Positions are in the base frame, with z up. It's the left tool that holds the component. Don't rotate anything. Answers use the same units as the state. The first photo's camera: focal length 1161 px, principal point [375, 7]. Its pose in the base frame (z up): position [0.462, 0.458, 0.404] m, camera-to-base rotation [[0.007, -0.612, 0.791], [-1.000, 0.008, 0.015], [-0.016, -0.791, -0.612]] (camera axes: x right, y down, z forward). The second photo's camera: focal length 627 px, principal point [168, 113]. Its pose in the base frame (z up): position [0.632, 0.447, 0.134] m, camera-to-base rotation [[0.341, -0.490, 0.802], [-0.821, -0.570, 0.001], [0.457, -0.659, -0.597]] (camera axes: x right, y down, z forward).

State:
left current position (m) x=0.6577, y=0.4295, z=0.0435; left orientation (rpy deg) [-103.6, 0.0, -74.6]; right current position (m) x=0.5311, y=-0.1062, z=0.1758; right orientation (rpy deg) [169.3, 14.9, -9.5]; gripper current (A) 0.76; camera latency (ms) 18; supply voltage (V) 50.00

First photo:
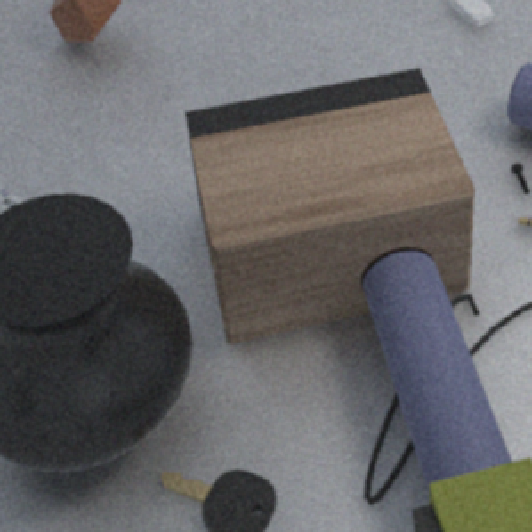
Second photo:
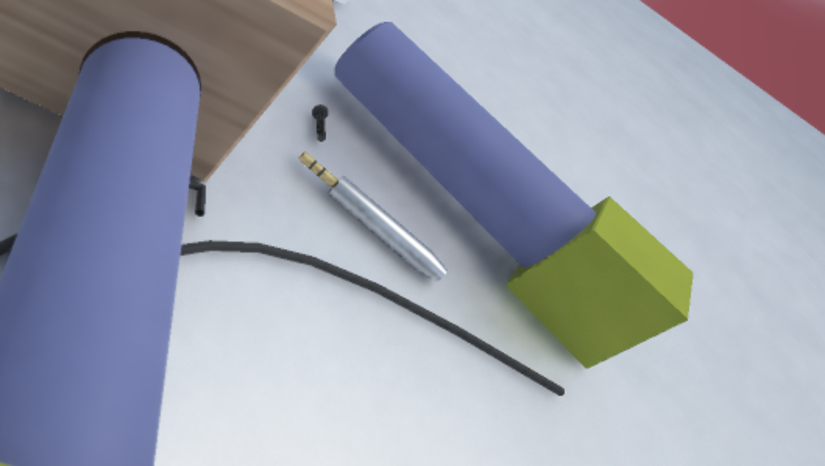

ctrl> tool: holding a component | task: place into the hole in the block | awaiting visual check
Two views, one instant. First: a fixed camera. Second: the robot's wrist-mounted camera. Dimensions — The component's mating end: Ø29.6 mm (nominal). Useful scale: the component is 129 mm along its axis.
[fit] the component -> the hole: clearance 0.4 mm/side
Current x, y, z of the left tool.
x=0.6577, y=0.4295, z=0.0435
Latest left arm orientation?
[-103.6, 0.0, -74.6]
